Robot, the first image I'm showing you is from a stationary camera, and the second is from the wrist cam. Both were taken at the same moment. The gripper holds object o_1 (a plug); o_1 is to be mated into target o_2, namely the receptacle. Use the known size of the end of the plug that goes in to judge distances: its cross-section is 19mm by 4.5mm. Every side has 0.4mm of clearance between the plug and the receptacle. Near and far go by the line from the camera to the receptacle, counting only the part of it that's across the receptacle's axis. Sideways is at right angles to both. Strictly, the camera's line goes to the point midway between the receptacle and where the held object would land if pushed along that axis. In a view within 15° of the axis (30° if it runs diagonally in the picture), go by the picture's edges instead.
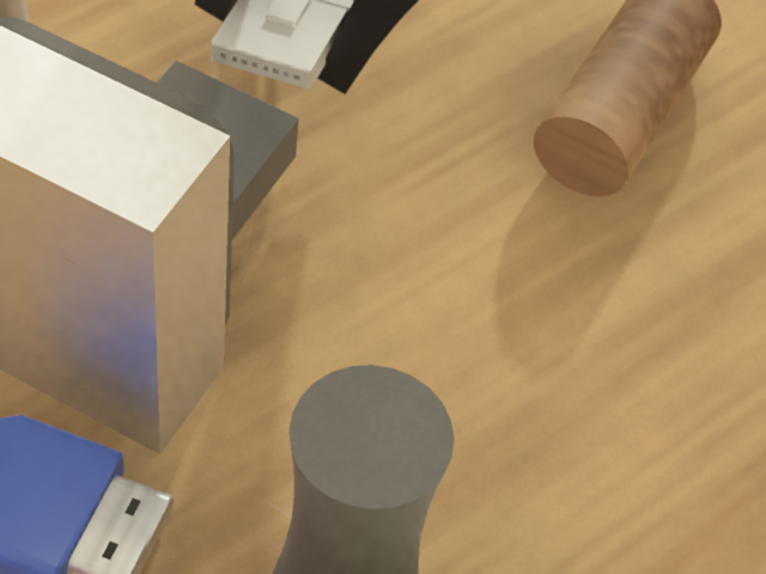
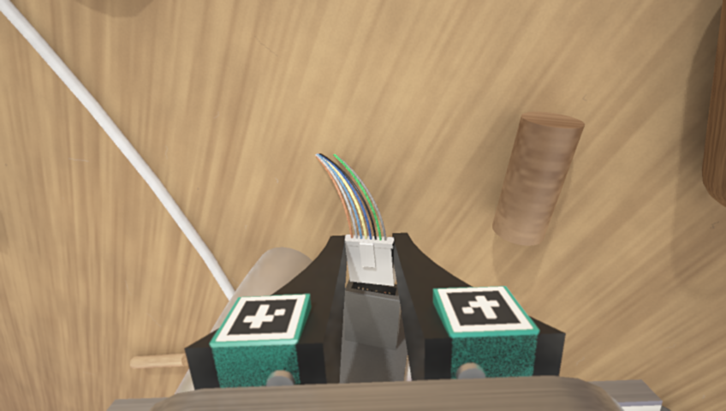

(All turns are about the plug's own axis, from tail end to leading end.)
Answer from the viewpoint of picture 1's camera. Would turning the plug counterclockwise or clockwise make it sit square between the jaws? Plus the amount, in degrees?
clockwise, 18°

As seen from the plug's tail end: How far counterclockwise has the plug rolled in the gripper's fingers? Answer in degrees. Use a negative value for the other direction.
-18

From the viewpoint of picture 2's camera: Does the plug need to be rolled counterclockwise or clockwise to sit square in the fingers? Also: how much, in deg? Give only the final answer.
counterclockwise, 18°

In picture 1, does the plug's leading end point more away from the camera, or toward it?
toward

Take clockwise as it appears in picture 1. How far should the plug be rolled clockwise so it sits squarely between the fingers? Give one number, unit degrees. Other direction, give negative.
18
